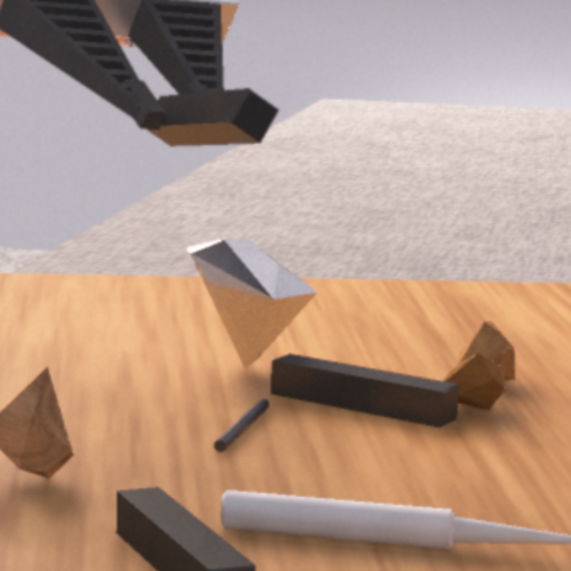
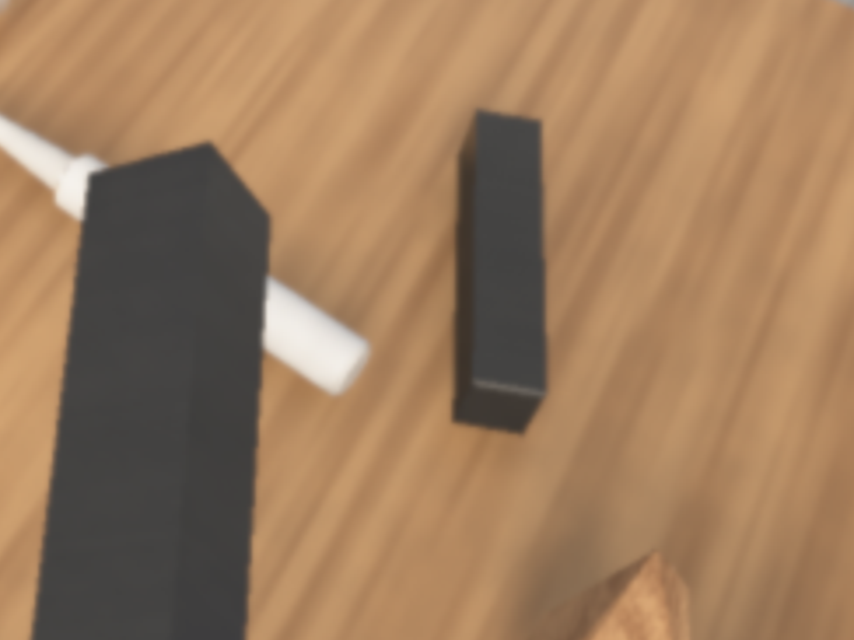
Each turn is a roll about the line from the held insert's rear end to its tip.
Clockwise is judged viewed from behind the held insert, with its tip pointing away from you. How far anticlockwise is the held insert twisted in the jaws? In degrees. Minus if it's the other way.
30
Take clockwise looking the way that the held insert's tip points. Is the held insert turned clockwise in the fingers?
No
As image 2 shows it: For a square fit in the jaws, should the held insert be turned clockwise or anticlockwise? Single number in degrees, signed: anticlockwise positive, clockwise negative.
-30
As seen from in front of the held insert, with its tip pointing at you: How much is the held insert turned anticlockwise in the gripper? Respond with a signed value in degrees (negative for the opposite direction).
-30
